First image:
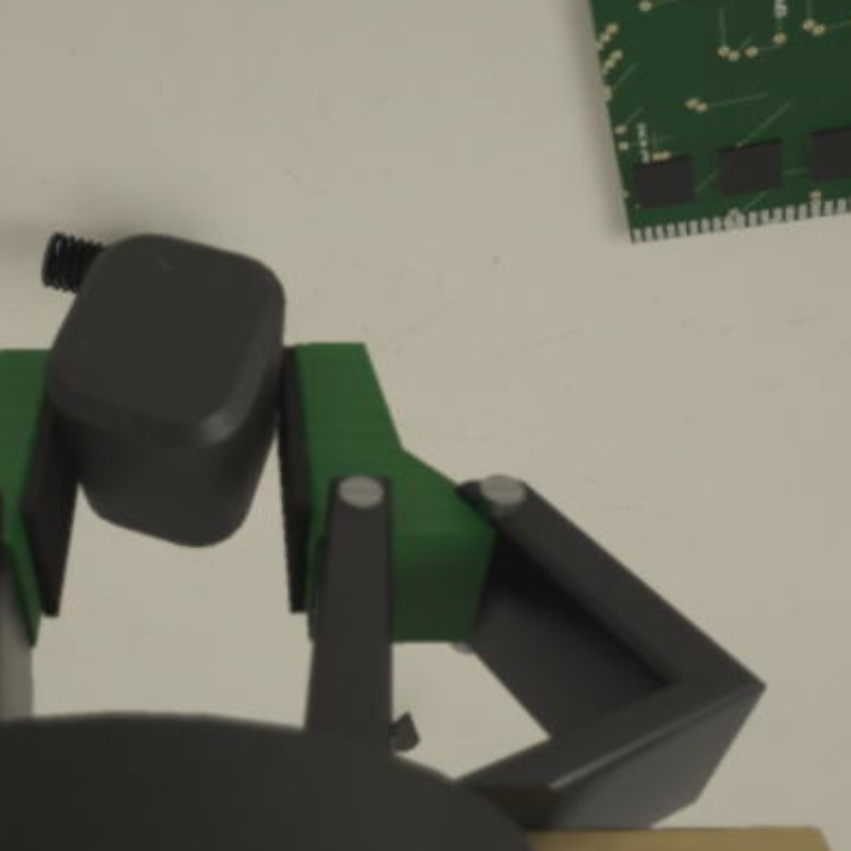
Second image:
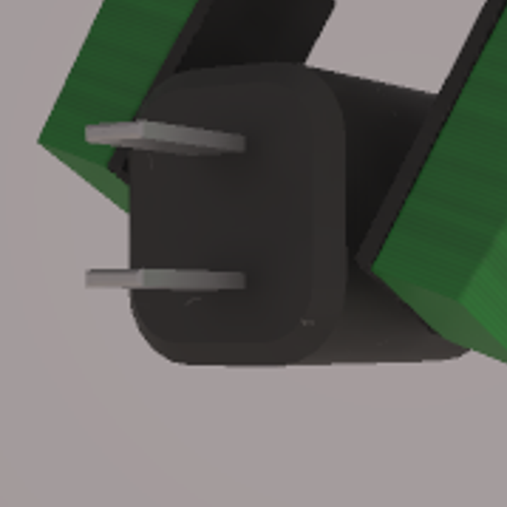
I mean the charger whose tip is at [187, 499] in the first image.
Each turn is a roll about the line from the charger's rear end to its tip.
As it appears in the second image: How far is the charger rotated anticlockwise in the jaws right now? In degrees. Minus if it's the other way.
19
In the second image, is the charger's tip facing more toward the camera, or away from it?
Toward
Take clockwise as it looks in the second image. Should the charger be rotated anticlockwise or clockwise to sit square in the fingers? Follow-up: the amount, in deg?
Clockwise, 19°
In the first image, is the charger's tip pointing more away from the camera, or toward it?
Away
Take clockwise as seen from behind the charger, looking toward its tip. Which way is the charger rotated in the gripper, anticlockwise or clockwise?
Clockwise
